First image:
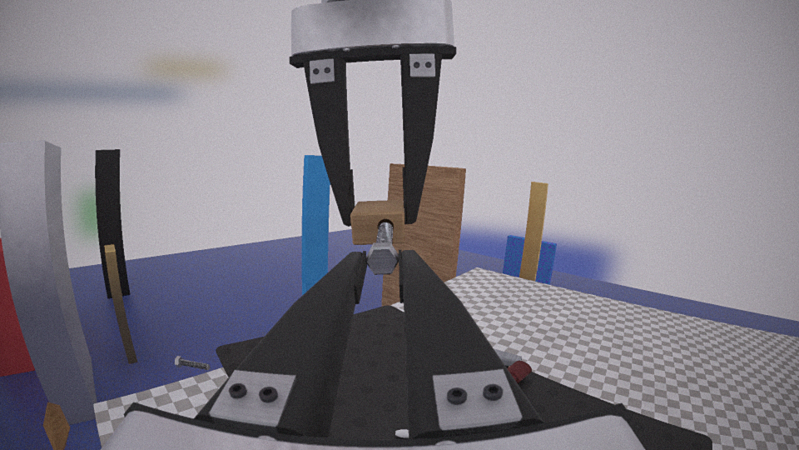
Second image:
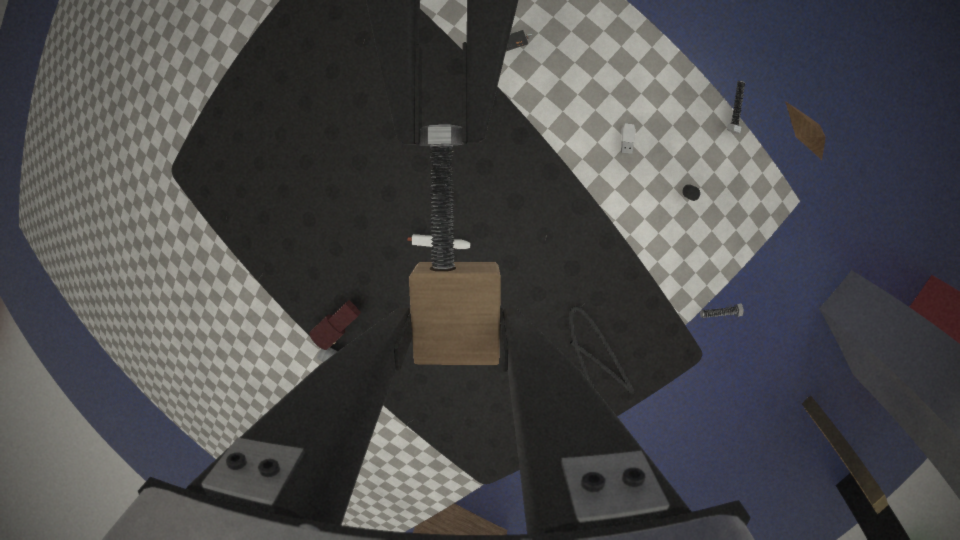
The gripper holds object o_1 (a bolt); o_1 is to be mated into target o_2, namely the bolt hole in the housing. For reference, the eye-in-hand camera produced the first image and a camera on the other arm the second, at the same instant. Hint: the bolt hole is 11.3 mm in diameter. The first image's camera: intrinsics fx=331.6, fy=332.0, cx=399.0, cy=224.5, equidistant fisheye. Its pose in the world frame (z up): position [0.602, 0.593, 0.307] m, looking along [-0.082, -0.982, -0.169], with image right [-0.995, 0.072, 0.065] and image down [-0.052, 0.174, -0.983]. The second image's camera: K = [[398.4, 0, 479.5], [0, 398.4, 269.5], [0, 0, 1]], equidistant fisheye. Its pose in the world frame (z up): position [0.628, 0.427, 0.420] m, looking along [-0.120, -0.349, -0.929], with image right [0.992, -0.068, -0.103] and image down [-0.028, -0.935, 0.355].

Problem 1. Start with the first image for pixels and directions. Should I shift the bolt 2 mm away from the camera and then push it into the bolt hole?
Not yet. That move goes the wrong way. Move the bolt 2 mm towards the camera. Then push it straight in.
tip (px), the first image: (385, 229)
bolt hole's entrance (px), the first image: (385, 226)
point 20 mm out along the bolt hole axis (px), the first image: (384, 235)
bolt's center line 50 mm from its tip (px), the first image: (382, 255)
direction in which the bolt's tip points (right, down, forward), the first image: [-0.01, -0.27, 0.96]
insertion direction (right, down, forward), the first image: [-0.01, -0.27, 0.96]
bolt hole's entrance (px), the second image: (442, 268)
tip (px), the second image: (443, 266)
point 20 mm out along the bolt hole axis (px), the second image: (441, 220)
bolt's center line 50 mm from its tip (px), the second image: (441, 147)
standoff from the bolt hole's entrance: 0 mm
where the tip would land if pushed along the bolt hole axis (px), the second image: (443, 267)
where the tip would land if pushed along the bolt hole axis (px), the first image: (385, 229)
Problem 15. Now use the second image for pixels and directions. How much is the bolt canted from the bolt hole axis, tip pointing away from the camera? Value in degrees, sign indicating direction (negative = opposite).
0
